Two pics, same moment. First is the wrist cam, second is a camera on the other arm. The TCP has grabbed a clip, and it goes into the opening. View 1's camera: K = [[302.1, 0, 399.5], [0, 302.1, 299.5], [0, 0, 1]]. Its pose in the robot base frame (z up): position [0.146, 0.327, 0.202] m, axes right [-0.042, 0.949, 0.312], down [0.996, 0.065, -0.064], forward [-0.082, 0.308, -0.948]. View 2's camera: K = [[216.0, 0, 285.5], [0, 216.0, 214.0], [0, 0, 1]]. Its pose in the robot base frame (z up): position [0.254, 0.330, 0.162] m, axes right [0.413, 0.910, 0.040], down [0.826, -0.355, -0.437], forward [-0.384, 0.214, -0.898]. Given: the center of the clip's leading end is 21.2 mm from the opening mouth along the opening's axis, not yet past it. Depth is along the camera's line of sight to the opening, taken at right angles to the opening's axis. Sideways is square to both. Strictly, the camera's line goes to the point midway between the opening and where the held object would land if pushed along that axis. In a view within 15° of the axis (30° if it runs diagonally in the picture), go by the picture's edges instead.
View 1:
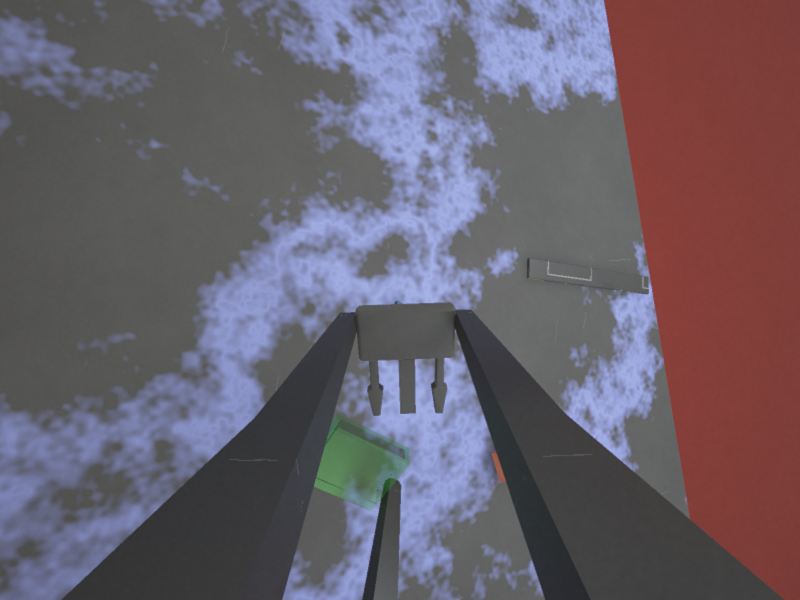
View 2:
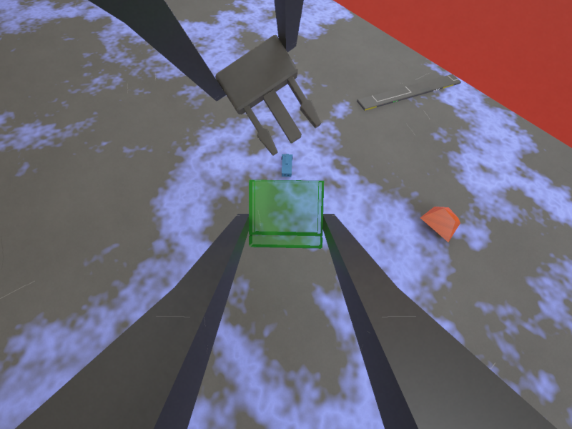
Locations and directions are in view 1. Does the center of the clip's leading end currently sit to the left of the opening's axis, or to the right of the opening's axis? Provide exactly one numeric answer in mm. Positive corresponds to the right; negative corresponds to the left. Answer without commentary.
+4.5

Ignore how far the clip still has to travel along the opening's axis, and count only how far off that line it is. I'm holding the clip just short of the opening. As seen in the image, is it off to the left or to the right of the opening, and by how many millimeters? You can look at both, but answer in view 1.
To the right, 4.5 mm

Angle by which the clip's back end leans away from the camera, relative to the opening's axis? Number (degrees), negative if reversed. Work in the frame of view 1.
-16

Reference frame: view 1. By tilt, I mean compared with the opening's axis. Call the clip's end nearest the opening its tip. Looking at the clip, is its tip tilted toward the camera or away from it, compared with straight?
away

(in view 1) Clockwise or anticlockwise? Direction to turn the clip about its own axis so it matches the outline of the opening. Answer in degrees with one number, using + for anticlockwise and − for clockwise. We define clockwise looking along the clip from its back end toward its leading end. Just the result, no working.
-2
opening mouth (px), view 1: [373, 439]
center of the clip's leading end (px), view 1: [407, 411]
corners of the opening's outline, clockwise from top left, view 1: [340, 419], [405, 449], [405, 459], [338, 427]
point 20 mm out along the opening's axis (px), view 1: [396, 407]
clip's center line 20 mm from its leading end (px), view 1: [406, 370]
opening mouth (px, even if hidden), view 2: [286, 181]
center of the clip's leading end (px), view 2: [296, 139]
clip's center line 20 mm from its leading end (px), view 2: [275, 105]
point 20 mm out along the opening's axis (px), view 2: [287, 142]
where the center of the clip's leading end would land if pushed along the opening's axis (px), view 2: [295, 181]
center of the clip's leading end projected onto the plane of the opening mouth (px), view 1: [382, 444]

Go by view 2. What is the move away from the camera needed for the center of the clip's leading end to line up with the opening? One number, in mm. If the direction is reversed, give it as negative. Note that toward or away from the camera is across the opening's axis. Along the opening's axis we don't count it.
+0.4
